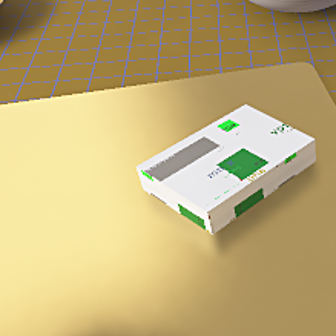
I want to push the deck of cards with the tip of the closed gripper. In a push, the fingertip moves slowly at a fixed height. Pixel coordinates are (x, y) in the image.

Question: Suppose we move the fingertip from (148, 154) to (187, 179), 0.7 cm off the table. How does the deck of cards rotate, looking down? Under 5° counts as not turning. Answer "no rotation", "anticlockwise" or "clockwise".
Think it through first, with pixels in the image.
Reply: In the image, it goes mostly right.
The center of mass is at (230, 163).
The push's line passes below the center of mass.
Pushing right, below the center of mass, turns it counterclockwise.
Answer: anticlockwise
